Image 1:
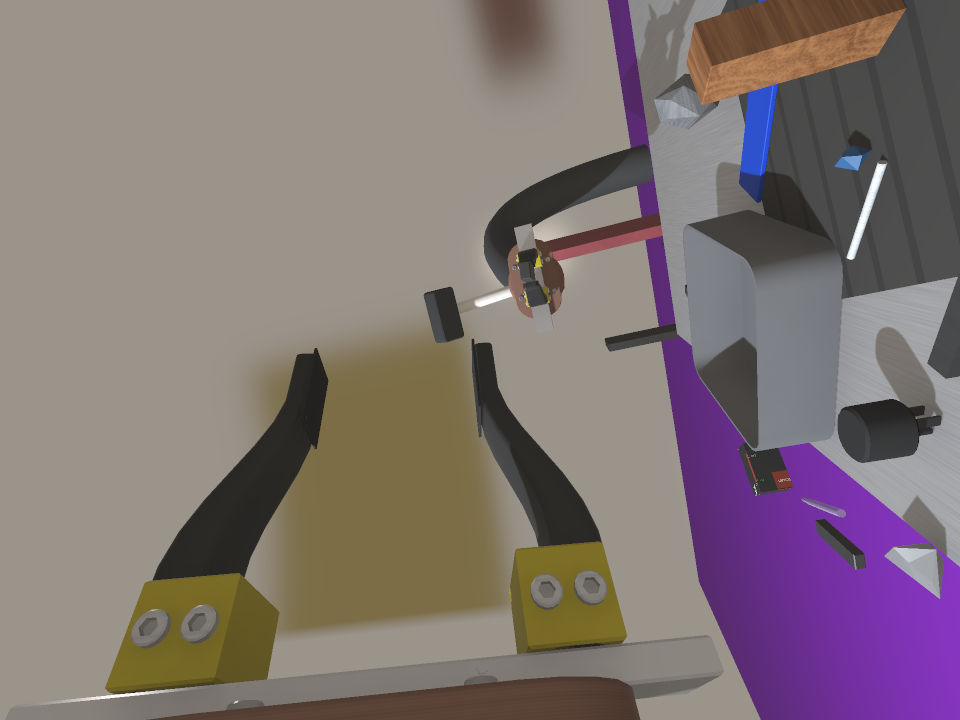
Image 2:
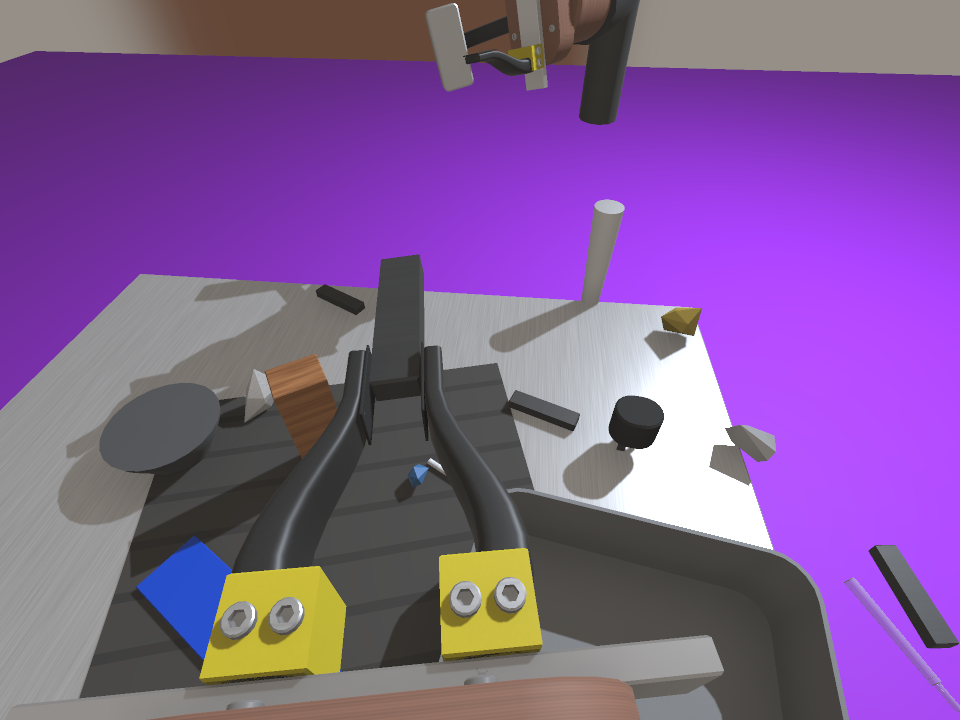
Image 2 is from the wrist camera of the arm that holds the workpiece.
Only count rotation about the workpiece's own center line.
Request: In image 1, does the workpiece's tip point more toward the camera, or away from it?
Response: Toward

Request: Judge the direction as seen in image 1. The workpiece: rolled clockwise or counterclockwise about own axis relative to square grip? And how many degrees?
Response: 5.8 deg clockwise

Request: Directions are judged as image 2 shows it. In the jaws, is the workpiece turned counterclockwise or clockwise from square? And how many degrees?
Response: 5.8 deg counterclockwise
